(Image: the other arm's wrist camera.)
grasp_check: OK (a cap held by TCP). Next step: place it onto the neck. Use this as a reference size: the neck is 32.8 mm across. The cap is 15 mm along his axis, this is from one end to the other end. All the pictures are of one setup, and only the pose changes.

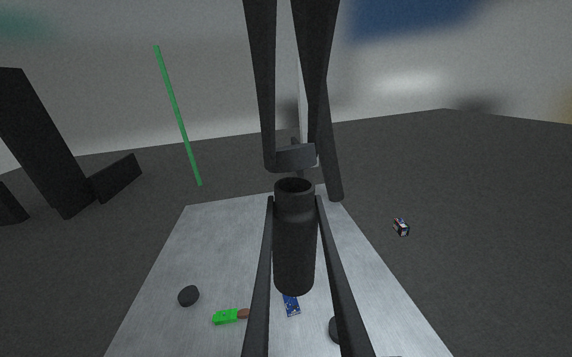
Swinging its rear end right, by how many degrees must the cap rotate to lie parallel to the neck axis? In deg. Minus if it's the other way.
10
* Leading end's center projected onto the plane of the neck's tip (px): (292, 186)

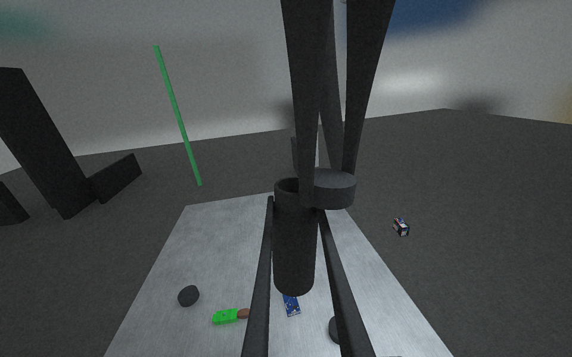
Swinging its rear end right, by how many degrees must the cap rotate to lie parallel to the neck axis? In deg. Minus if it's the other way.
-2
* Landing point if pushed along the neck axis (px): (325, 198)

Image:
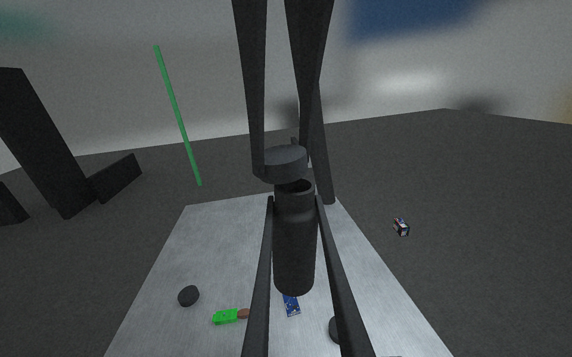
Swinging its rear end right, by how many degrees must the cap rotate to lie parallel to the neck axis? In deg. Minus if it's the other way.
8
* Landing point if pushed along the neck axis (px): (283, 187)

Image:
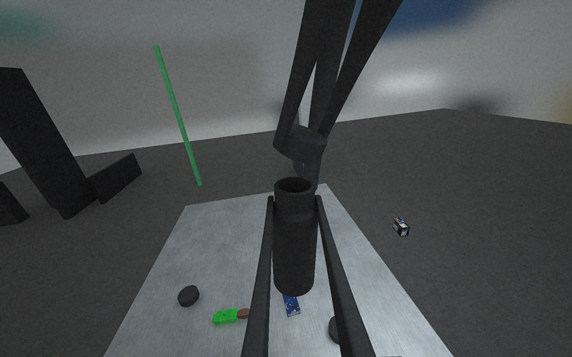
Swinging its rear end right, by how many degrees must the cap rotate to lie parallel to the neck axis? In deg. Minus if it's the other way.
-19
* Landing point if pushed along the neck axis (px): (296, 183)

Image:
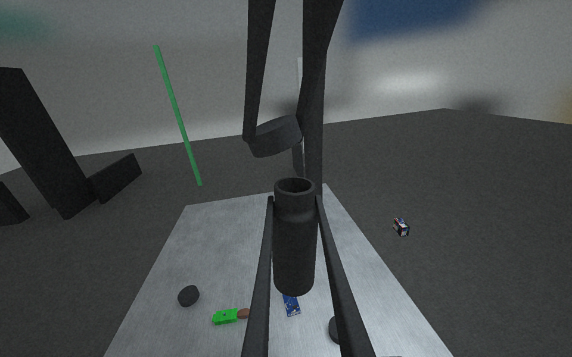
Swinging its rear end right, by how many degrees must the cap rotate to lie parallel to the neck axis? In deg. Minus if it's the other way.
20
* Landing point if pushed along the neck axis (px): (278, 187)

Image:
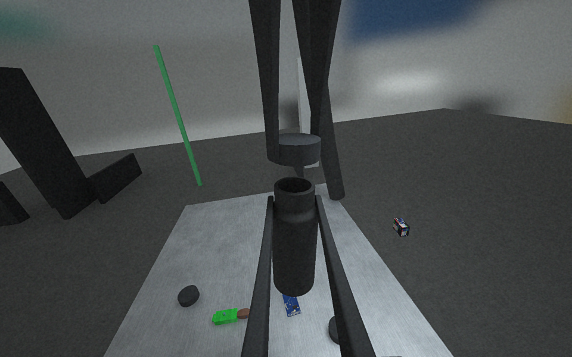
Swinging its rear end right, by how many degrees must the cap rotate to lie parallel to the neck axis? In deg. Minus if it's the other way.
0
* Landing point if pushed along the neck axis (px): (294, 184)

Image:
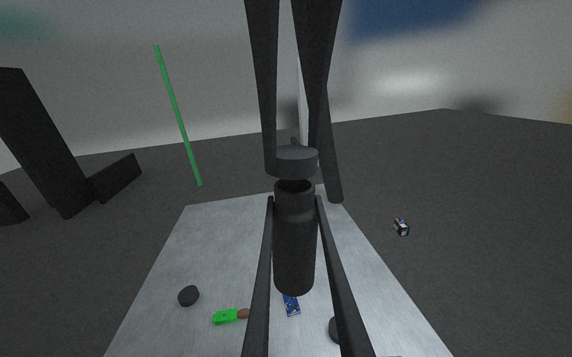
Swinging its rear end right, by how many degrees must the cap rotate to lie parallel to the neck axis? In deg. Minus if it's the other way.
0
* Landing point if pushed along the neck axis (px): (292, 185)
